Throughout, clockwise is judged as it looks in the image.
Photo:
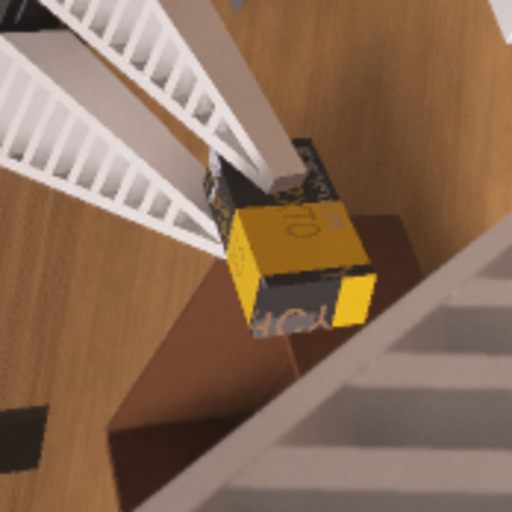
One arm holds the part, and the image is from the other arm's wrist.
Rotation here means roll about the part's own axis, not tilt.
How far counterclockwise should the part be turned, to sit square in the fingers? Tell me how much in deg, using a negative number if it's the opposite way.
-10

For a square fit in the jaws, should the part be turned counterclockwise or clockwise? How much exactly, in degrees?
clockwise, 10°

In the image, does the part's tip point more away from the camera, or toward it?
toward
